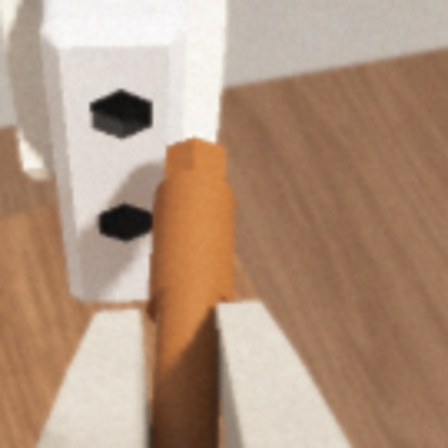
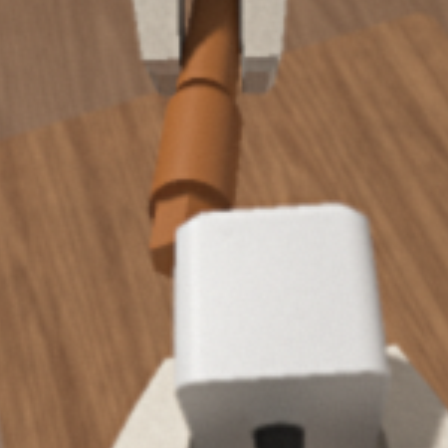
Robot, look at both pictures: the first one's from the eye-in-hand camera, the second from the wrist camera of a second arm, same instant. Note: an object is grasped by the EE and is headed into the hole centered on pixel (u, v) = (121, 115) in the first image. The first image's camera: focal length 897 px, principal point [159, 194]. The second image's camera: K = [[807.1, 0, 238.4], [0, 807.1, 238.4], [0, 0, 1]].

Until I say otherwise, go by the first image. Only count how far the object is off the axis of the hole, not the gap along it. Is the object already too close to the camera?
No

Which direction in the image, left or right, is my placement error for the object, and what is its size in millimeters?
Right, 8.4 mm

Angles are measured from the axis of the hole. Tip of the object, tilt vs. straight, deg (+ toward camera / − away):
6°

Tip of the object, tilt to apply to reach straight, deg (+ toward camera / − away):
-6°

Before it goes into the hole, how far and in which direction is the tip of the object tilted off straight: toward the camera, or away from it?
6° toward the camera

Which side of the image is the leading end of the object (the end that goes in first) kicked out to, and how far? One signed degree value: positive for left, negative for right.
-6°

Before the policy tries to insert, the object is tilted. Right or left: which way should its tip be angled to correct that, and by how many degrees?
Left, 6 degrees

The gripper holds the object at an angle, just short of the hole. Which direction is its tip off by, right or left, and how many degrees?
Right, 6 degrees
